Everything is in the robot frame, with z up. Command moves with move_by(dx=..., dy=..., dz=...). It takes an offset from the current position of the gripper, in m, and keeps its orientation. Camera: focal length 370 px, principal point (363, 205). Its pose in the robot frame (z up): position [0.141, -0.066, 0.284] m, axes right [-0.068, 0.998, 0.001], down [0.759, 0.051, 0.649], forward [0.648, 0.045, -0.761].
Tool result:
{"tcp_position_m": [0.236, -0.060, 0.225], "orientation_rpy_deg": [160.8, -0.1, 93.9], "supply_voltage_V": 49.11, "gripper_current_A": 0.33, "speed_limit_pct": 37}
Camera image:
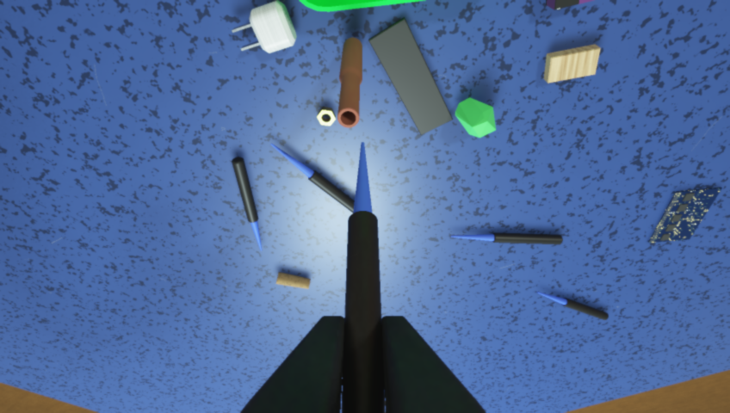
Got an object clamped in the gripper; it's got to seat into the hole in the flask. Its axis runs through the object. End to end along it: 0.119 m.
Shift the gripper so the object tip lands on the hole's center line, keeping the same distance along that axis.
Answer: move_by(dx=0.003, dy=-0.007, dz=0.000)
